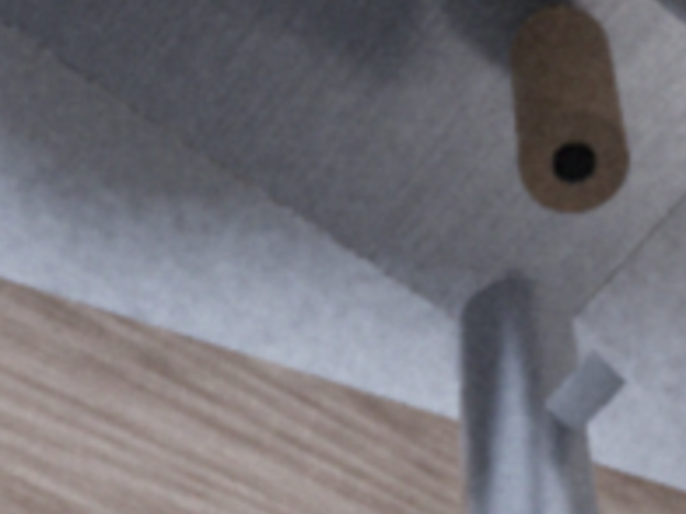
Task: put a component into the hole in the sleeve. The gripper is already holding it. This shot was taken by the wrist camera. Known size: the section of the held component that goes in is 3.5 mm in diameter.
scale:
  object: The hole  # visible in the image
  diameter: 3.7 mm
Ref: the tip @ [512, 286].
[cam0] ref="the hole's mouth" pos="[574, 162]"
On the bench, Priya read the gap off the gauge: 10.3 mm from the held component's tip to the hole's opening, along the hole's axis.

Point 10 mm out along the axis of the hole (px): [581, 219]
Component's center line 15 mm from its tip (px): [519, 384]
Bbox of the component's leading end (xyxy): [491, 267, 533, 304]
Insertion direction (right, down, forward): [0.00, -0.66, 0.75]

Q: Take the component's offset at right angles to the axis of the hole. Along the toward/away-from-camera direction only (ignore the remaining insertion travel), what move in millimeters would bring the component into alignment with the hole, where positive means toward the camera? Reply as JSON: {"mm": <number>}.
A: {"mm": 5.3}
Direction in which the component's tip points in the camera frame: [0.00, -0.66, 0.75]
